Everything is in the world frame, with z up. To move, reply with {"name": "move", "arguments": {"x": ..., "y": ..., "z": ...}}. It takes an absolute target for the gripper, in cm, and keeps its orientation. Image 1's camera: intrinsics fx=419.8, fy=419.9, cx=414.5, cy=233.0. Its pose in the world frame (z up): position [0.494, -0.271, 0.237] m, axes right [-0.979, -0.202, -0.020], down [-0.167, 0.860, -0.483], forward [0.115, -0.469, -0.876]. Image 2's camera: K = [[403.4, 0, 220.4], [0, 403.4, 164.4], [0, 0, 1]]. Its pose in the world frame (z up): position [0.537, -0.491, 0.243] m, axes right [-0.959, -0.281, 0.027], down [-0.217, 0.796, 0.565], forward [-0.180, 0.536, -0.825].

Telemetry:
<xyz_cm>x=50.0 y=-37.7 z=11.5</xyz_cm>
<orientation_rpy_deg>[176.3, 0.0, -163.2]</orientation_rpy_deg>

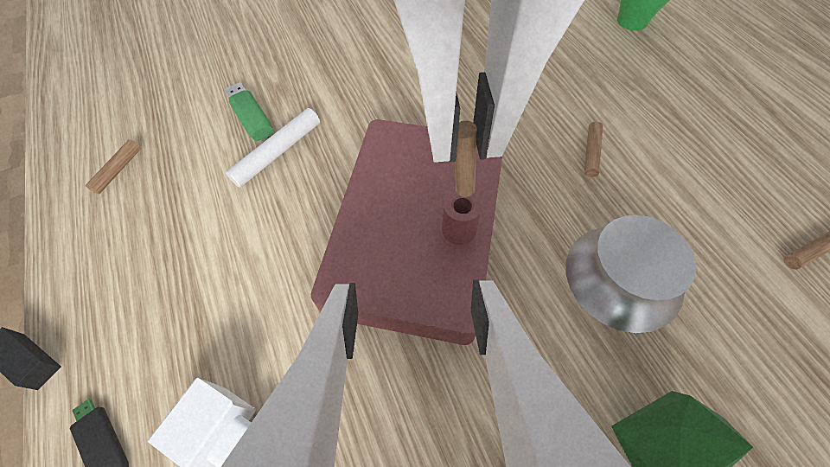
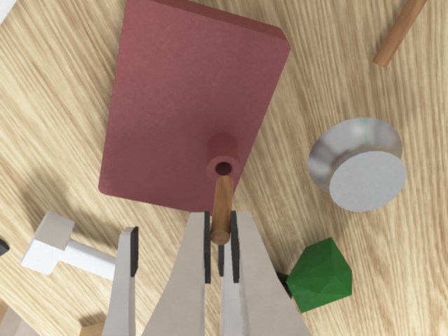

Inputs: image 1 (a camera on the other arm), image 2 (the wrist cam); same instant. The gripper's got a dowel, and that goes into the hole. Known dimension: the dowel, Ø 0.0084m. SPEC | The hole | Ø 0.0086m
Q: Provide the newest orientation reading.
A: [176.3, 0.0, -163.2]
